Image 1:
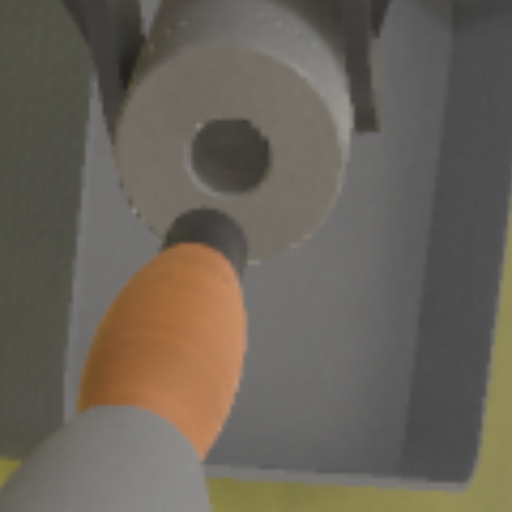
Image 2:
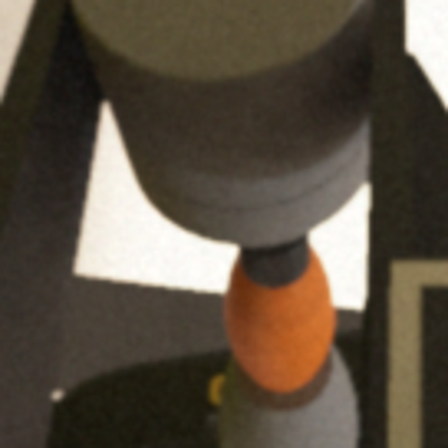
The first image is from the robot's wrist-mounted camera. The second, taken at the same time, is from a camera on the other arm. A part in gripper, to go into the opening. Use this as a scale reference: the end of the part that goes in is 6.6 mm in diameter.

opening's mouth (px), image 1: (228, 158)
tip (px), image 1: (207, 245)
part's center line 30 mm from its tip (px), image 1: (135, 447)
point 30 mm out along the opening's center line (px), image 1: (186, 328)
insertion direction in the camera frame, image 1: [0.09, -0.64, 0.76]
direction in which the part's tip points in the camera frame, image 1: [0.14, -0.64, 0.75]
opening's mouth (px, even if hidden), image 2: (255, 132)
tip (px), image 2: (273, 223)
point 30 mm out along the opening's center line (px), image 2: (284, 288)
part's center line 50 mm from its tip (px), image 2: (287, 417)
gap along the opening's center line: 16 mm
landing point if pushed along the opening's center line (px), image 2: (255, 131)
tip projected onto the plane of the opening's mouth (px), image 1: (229, 159)

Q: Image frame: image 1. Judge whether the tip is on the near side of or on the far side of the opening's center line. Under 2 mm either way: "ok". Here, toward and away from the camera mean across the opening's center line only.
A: ok

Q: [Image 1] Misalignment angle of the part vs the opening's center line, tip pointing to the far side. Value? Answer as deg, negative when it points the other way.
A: -1

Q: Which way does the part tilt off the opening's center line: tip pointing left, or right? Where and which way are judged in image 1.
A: right

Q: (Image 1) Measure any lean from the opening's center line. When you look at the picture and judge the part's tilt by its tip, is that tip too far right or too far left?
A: The tip is too far right.
